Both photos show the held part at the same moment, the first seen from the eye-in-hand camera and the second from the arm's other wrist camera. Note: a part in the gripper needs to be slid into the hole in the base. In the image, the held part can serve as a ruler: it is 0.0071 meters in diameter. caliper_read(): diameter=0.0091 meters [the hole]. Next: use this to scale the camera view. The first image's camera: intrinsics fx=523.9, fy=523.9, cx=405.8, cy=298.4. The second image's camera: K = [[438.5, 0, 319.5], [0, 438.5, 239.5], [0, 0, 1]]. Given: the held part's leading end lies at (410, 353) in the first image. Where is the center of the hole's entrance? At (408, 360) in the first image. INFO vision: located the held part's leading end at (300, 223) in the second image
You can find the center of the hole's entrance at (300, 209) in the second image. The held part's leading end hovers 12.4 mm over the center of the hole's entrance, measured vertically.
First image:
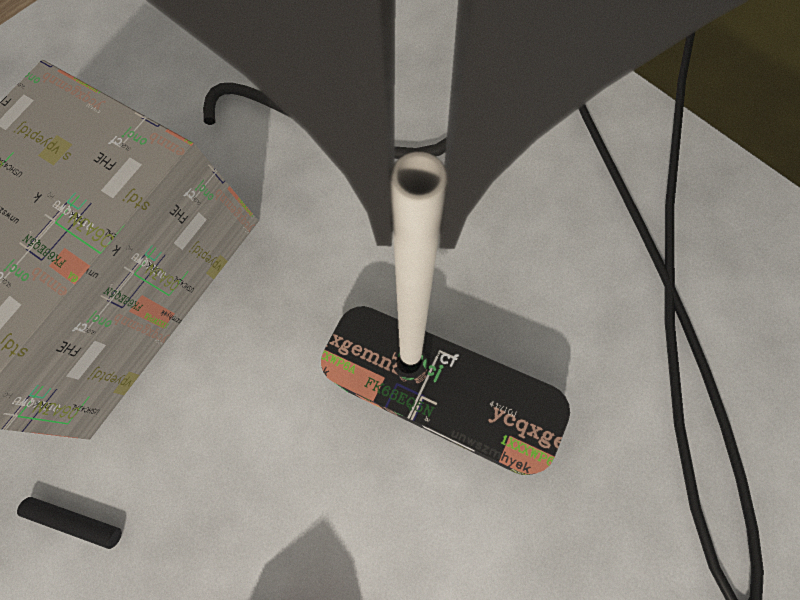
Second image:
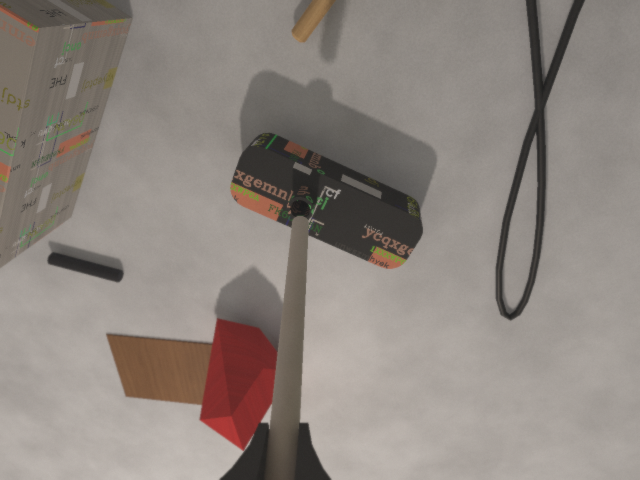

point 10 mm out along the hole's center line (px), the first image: (405, 354)
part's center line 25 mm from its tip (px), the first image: (411, 336)
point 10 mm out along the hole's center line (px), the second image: (296, 219)
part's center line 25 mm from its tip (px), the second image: (297, 256)
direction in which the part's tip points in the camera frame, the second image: [0.00, -0.52, 0.85]
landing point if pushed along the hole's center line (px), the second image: (305, 210)
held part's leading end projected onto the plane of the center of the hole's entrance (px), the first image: (415, 362)
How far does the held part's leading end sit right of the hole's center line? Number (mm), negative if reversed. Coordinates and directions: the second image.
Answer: 2.2
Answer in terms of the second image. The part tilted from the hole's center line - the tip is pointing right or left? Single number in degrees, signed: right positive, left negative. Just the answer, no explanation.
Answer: -8
